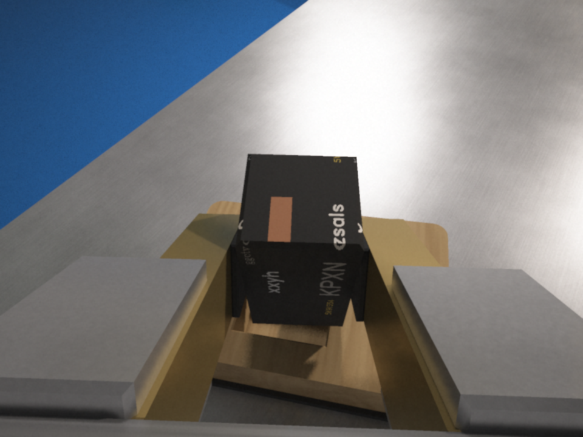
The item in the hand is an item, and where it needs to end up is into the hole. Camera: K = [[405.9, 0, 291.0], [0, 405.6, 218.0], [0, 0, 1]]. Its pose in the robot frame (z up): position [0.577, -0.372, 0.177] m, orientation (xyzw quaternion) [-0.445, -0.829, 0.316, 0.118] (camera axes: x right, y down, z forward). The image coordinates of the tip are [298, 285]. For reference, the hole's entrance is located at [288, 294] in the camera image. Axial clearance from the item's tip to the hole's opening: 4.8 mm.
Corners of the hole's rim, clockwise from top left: [256, 252], [338, 263], [325, 345], [232, 329]
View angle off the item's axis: 25°
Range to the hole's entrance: 14.7 cm
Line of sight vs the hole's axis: 29°
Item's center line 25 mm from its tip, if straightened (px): [292, 243]
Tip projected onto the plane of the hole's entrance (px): [299, 292]
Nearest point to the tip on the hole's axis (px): [286, 288]

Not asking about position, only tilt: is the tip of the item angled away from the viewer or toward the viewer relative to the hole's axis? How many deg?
5° away

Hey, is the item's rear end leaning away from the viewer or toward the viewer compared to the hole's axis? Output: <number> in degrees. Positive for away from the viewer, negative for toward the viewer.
-5

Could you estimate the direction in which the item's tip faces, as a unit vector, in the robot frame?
[-0.02, -0.11, -0.99]

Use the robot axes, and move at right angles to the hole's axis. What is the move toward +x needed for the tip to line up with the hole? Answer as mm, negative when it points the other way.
3.2

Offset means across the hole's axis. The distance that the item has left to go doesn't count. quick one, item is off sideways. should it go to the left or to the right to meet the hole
to the left

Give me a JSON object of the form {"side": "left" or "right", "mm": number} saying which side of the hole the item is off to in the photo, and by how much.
{"side": "right", "mm": 4.2}

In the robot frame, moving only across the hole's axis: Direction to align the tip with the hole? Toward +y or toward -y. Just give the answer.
-y

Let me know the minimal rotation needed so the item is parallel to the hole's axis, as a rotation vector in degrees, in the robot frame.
[6, -1, 0]

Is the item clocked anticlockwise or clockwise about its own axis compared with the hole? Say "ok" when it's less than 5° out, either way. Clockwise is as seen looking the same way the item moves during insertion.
Anticlockwise

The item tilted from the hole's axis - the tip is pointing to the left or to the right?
Left
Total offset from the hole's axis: 4.2 mm
